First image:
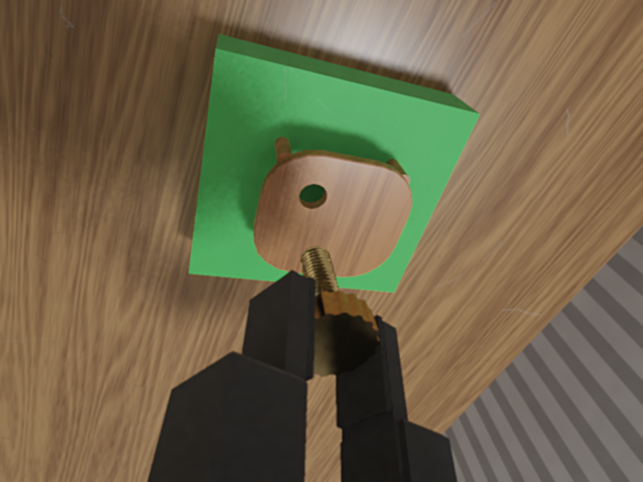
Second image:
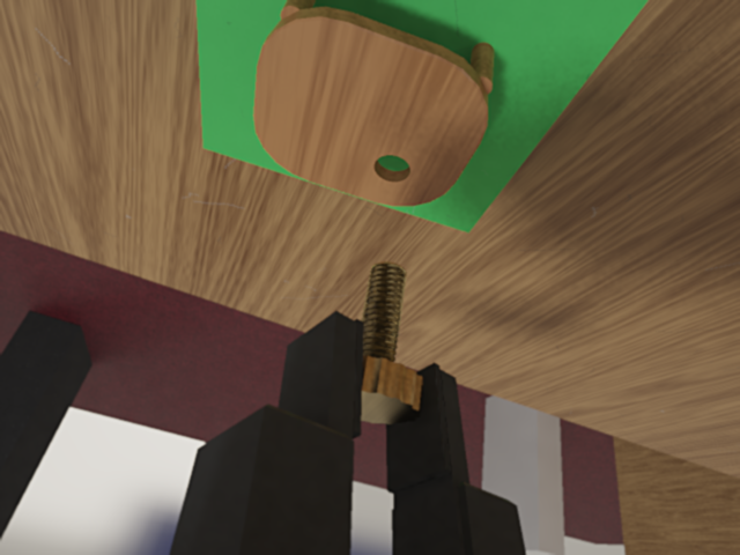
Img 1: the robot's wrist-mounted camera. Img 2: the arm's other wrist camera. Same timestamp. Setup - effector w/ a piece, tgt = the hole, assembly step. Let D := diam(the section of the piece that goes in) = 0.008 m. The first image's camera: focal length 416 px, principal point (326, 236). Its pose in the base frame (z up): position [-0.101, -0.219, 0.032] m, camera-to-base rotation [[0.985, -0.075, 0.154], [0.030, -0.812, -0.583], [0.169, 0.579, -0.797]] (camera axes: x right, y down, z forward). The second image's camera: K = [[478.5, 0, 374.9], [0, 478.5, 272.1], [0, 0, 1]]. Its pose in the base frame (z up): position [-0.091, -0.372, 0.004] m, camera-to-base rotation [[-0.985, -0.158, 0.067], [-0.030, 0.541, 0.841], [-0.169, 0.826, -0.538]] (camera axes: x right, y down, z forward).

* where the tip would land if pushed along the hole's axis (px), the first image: (301, 198)
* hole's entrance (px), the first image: (313, 196)
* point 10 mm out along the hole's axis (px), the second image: (385, 198)
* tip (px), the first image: (315, 257)
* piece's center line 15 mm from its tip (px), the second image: (378, 335)
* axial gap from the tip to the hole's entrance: 30.3 mm
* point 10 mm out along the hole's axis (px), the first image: (317, 213)
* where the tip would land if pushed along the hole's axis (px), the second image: (407, 169)
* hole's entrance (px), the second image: (392, 168)
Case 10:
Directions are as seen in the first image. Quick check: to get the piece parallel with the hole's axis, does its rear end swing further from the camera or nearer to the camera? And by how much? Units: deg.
1° further
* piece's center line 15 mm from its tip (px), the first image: (323, 297)
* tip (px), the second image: (388, 271)
